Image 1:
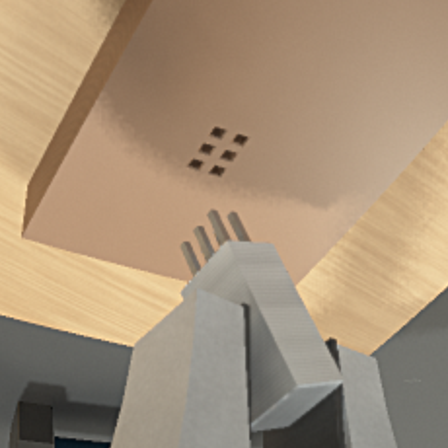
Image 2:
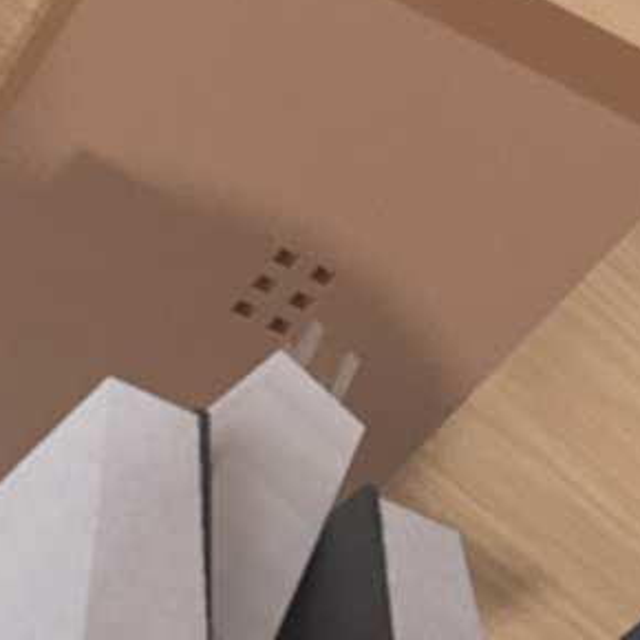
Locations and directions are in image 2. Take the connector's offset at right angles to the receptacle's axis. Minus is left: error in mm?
2.1 mm

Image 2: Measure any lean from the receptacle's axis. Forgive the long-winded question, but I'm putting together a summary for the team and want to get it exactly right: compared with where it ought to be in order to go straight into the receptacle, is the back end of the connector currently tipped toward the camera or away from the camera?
Toward

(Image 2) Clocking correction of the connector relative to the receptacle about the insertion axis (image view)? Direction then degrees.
CCW 7 deg

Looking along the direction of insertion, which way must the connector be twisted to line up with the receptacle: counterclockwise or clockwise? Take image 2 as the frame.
counterclockwise

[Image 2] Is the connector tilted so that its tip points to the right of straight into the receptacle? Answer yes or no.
yes

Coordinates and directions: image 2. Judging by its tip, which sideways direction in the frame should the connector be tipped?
Left

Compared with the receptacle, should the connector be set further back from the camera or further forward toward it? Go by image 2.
Further back
